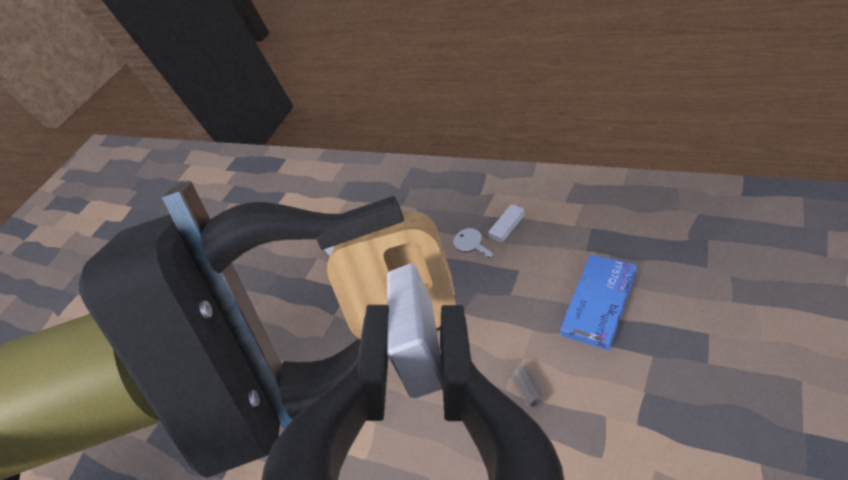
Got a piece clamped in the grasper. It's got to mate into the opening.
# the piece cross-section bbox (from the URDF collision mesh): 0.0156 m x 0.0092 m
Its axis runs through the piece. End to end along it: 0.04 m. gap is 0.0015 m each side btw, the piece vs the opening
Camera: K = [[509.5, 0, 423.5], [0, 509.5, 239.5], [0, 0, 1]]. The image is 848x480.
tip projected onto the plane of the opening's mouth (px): (409, 276)
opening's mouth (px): (408, 270)

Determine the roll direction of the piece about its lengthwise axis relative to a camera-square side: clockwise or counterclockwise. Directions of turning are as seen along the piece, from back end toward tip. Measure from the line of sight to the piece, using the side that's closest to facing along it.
counterclockwise
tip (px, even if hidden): (409, 287)
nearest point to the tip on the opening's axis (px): (408, 281)
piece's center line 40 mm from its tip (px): (416, 370)

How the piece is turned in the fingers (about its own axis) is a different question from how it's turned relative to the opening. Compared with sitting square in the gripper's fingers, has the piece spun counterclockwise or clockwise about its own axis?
counterclockwise
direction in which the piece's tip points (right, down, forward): [-0.07, -0.40, 0.91]
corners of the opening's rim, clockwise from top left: (380, 250), (418, 239), (434, 290), (398, 300)
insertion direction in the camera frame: [-0.02, -0.40, 0.92]

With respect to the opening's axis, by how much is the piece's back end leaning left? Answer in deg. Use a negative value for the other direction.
-3

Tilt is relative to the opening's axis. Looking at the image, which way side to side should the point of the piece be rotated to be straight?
Right

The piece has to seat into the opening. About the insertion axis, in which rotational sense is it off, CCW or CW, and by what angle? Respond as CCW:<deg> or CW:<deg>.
CCW:5

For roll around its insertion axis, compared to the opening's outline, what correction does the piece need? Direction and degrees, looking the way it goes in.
Clockwise 5°
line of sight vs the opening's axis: 27°

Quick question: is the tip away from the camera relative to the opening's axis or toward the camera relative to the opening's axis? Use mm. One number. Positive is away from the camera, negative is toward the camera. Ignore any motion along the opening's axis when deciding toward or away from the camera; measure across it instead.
2.0

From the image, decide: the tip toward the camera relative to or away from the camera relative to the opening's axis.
away
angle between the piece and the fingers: 6°
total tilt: 3°
